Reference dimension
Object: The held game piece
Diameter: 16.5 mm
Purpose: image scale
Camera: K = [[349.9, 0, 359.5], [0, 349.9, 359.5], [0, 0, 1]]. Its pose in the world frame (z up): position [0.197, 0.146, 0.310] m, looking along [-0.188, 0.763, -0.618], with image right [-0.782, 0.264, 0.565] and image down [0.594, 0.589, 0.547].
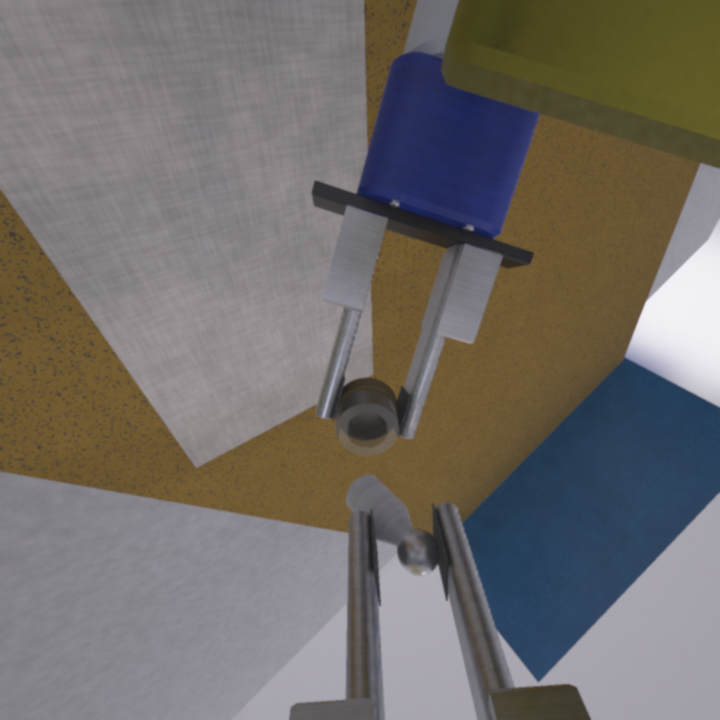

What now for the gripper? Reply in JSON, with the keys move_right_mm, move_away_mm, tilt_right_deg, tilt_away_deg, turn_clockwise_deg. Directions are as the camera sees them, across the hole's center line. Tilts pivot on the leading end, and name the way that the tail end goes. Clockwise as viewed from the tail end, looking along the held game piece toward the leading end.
{"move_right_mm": 3.5, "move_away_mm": -14.8, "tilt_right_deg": -33, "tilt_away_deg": 1, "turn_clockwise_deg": 0}

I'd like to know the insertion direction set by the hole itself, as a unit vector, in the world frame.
[-0.41, 0.46, -0.79]

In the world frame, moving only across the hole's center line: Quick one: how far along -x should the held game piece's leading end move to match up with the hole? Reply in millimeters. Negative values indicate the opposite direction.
9

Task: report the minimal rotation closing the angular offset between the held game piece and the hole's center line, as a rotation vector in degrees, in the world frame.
[14, 29, 9]

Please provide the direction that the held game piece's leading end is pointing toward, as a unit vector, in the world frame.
[0.10, 0.26, -0.96]
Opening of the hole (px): (367, 430)
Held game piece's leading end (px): (361, 490)
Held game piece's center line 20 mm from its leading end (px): (390, 521)
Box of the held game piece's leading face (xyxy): [346, 474, 376, 506]
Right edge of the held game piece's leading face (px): (376, 483)
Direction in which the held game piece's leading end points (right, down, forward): [-0.55, -0.31, 0.77]
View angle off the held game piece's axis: 52°
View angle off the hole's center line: 35°
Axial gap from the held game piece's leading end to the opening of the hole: 23 mm
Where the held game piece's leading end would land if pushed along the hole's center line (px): (361, 455)
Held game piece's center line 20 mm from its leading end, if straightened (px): (362, 530)
